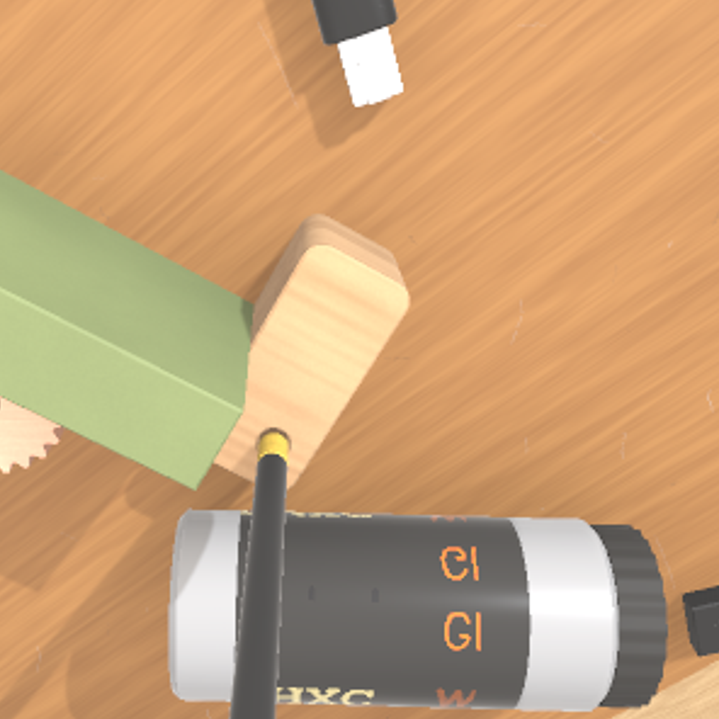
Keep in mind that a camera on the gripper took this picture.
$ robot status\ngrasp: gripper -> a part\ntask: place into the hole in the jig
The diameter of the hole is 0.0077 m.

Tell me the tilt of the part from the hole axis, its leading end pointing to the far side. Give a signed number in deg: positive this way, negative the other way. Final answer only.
0
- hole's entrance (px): (273, 444)
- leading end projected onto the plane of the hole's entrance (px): (273, 442)
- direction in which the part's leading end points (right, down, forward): [0.05, -0.42, 0.91]
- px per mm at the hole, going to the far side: 3.6
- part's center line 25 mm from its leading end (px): (269, 494)

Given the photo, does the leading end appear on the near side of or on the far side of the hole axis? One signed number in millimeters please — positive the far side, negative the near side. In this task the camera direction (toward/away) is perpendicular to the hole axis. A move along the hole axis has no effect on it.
-1

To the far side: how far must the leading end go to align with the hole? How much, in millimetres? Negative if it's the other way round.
1
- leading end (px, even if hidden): (273, 444)
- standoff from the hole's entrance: 1 mm
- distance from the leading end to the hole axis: 1 mm
